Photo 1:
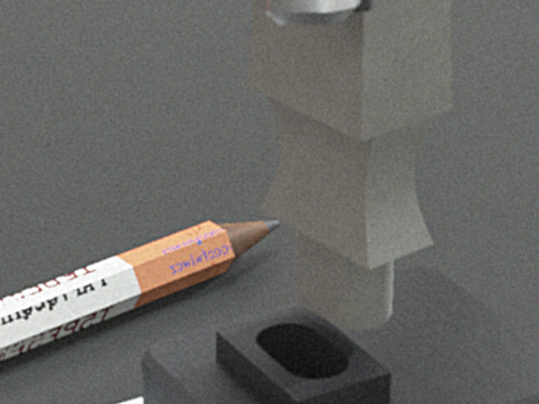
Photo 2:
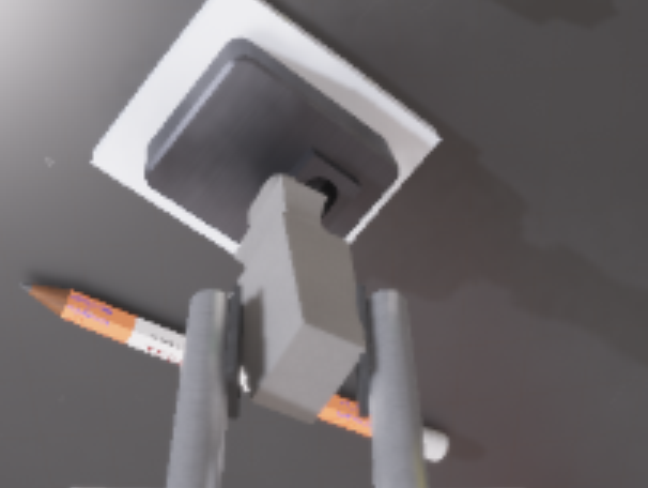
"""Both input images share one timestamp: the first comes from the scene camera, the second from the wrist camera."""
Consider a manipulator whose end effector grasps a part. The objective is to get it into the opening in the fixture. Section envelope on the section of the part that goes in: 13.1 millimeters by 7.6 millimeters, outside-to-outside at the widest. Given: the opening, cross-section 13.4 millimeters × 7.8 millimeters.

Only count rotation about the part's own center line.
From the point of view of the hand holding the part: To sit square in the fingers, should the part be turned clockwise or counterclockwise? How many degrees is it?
Counterclockwise, 30°

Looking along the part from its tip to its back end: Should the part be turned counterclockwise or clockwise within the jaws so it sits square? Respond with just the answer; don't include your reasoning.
Clockwise

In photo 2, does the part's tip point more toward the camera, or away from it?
Away

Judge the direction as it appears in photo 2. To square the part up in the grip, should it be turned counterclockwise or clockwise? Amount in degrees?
Counterclockwise, 30°
